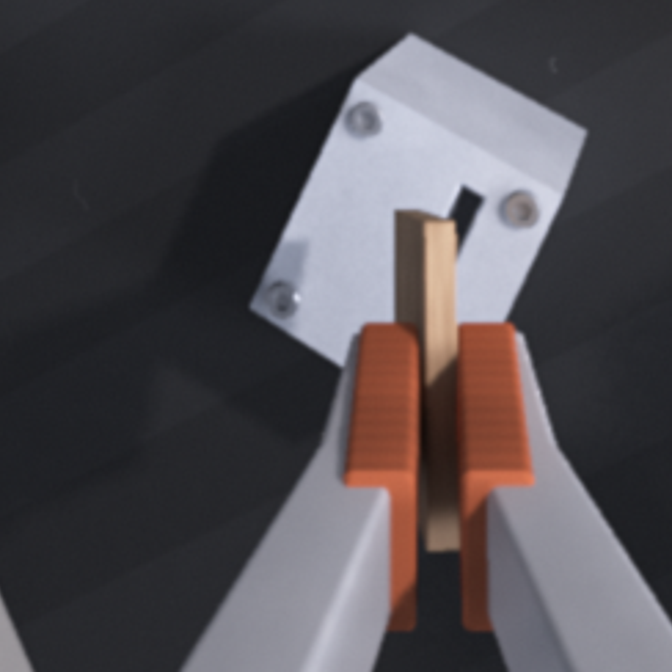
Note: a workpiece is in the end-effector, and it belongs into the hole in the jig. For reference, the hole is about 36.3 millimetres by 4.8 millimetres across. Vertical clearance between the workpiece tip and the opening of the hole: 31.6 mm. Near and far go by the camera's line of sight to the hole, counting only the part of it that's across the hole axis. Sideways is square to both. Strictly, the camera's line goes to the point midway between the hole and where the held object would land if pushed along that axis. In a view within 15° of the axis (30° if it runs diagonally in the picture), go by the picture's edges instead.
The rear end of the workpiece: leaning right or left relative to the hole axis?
right

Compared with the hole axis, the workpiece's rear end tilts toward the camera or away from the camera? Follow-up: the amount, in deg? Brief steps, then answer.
Tip at (405, 325)
50 mm back along its center line: (435, 370)
If it were straight, that would be at (309, 492)
The difference has a component of 154.4 px toward the camera
At about 7.68 px/mm, that's 154.4 / 7.68 = 20.1 mm
Its rear end leans asin(20.1 / 50) = 24° that way, so its tip points away from the camera
Final answer: 24° toward

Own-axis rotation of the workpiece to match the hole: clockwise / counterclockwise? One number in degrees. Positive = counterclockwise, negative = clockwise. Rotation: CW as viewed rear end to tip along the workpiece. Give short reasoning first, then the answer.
Across its tip, its midline runs from (393, 325) to (417, 324)
Matched to the hole, that would run from (395, 319) to (416, 331)
So it's rolled about 27° counterclockwise
Final answer: -27

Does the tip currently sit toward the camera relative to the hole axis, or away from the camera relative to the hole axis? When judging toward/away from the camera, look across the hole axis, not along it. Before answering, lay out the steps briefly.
Tip at (405, 325), hole at (431, 277)
Gap along the axis ≈ 31.6 mm
Pushed straight in, it lands at (445, 254)
Its miss has a component of 26.8 px toward the camera
Scale that way ≈ 5.17 px/mm
Offset = 26.8 / 5.17 = 5.2 mm
Final answer: toward

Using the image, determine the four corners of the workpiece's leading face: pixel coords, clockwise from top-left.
(393, 208), (416, 208), (418, 448), (393, 449)
